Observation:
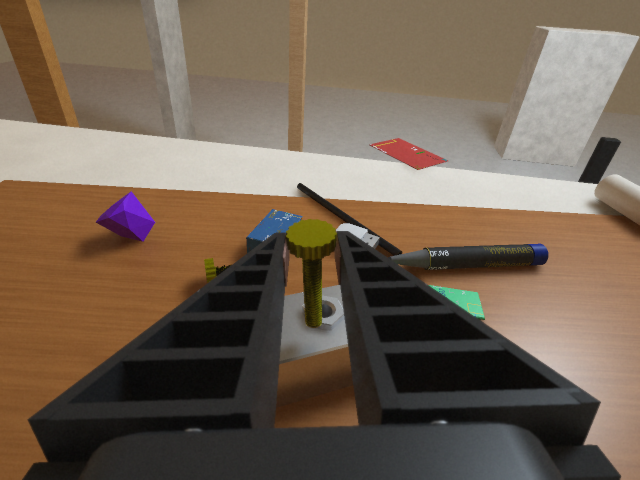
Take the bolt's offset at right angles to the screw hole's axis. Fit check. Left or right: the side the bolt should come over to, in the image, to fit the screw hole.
Right

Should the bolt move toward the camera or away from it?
away

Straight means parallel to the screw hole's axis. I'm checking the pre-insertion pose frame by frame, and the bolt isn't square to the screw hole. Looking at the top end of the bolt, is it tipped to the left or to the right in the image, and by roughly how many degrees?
To the left, about 4°
